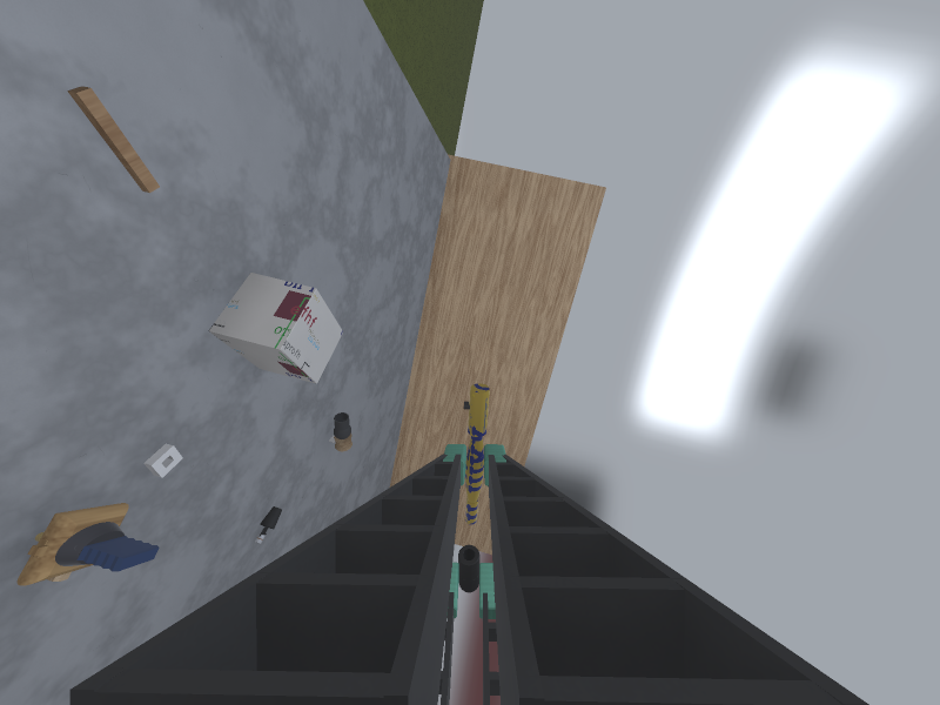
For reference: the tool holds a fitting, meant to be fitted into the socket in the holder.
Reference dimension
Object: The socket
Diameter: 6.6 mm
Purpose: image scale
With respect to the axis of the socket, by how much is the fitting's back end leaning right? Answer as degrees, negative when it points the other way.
2.9
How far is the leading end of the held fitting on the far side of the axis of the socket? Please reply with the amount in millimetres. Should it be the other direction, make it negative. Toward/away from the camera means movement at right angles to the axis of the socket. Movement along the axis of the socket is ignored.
0.1
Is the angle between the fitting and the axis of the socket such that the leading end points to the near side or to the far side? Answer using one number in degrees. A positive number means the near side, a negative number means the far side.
-0.2
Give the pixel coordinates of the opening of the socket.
[469, 554]
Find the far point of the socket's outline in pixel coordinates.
[469, 548]
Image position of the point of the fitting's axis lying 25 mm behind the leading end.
[473, 483]
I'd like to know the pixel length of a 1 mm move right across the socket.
1.8
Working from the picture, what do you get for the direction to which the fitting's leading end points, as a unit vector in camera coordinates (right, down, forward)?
[-0.05, 0.92, 0.39]
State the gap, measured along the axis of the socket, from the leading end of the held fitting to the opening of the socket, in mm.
26.0 mm
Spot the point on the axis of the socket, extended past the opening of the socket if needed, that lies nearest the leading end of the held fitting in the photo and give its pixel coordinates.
[468, 520]
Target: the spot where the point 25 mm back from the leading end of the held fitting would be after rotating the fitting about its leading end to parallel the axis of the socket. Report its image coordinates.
[471, 483]
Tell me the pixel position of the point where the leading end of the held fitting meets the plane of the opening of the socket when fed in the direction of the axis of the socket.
[471, 554]
